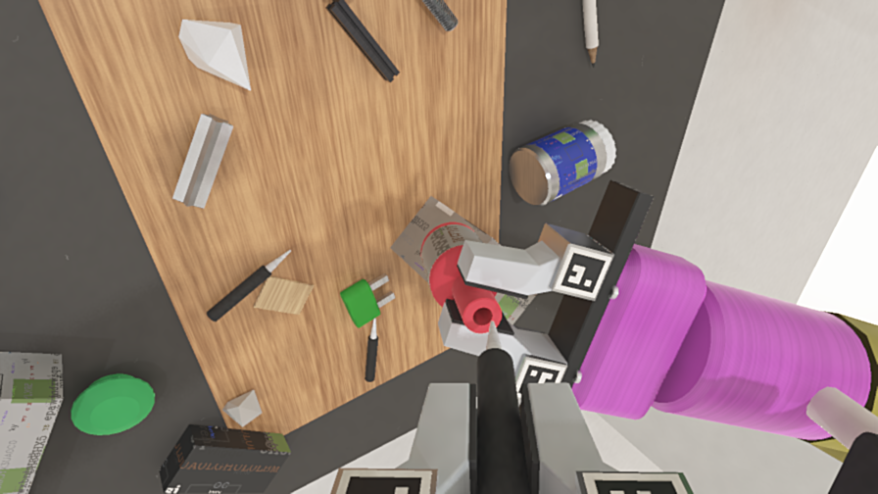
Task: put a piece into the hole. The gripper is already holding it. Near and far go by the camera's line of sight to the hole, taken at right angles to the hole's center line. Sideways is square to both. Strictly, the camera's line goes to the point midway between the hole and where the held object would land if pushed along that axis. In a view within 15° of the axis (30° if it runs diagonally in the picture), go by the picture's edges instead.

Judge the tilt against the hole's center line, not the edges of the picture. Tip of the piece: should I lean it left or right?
Left.

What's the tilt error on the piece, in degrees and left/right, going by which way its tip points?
11° right

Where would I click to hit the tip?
(492, 322)

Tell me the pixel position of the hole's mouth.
(482, 316)

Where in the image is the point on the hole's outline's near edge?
(478, 308)

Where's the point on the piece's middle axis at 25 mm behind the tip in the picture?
(495, 369)

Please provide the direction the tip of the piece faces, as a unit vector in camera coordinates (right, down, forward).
[0.07, -0.35, 0.93]

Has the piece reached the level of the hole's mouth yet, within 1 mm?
No

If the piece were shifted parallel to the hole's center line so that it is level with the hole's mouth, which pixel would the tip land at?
(488, 316)

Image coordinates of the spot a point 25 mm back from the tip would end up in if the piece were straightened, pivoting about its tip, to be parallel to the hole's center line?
(514, 366)

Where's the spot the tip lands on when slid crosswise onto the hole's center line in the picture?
(485, 323)
